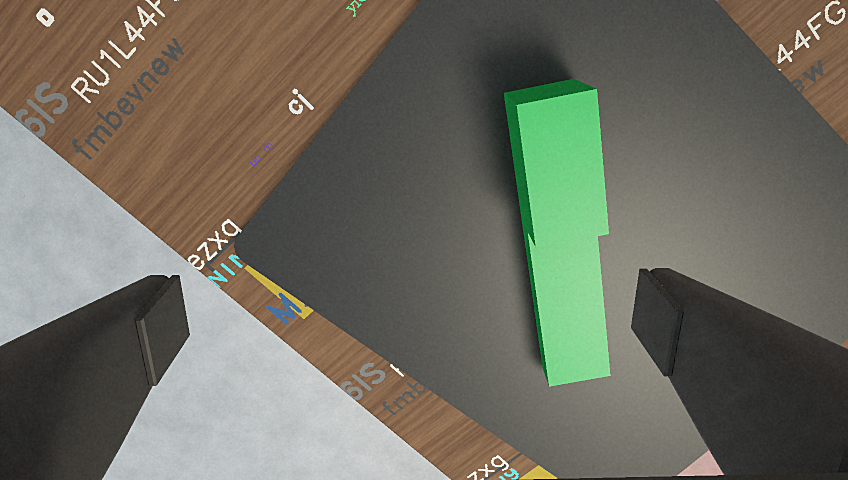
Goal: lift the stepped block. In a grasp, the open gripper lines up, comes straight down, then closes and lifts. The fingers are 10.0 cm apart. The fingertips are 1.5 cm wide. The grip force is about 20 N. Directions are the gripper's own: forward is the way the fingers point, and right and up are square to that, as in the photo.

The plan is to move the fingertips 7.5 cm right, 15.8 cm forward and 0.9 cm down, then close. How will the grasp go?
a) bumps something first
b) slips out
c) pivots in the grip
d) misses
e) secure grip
e

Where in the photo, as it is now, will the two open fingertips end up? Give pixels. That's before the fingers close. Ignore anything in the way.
(463, 162) and (669, 160)

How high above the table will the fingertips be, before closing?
1.8 cm
